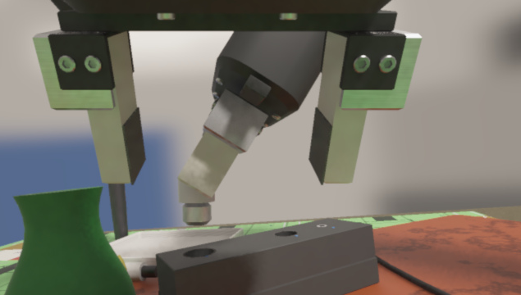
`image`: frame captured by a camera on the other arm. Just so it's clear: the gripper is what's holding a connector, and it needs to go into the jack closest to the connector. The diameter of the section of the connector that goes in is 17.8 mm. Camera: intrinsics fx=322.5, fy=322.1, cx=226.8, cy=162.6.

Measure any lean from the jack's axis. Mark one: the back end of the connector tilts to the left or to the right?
right
